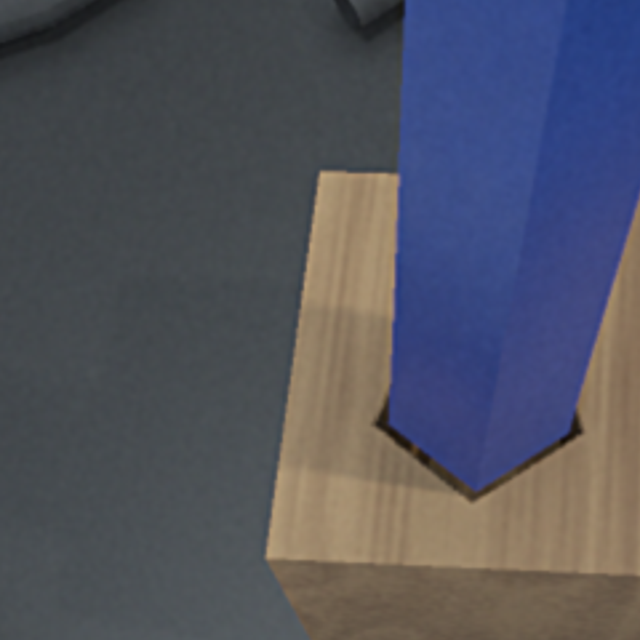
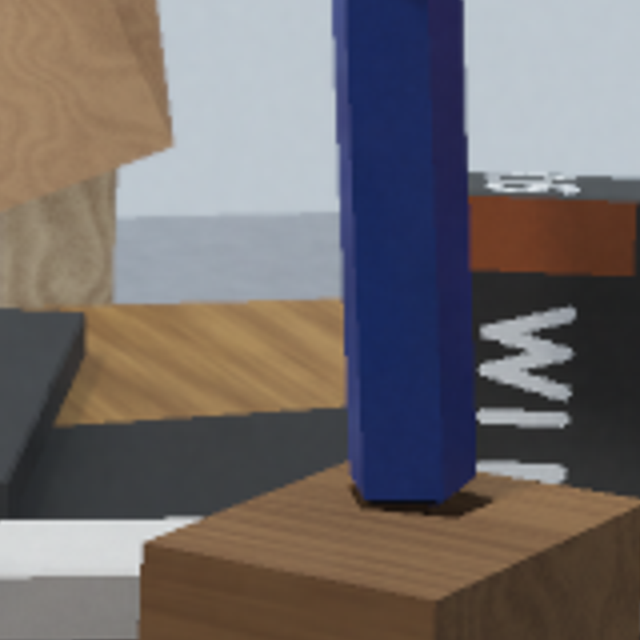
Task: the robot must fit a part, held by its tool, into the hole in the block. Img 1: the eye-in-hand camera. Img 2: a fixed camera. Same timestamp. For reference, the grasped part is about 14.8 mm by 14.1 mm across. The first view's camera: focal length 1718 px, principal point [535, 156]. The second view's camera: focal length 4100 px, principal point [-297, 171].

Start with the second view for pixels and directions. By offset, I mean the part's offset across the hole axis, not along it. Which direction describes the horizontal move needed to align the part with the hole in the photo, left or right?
Right

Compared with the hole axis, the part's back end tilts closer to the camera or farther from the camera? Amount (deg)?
closer, 5.9 deg

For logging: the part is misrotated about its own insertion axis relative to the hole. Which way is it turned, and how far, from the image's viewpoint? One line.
counterclockwise 2.1 degrees

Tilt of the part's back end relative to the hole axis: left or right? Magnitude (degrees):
left, 4.3 deg
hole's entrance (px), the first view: [480, 396]
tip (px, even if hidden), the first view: [479, 404]
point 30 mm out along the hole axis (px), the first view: [452, 226]
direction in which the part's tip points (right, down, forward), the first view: [-0.09, 0.49, 0.87]
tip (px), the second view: [410, 488]
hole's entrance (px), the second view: [419, 497]
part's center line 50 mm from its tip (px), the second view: [396, 72]
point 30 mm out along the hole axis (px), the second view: [431, 245]
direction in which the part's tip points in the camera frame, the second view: [0.08, 0.96, 0.26]
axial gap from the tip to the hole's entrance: 1.0 mm
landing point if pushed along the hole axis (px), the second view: [410, 496]
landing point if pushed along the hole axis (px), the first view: [480, 409]
